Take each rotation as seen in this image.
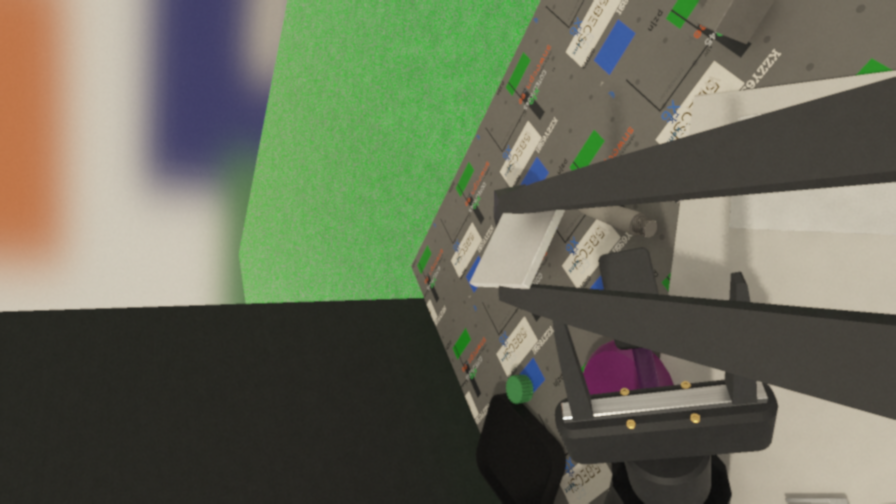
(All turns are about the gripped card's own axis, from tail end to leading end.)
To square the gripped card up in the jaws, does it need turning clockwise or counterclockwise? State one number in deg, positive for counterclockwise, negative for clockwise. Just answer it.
+29
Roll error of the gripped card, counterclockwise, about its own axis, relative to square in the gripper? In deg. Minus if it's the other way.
-29
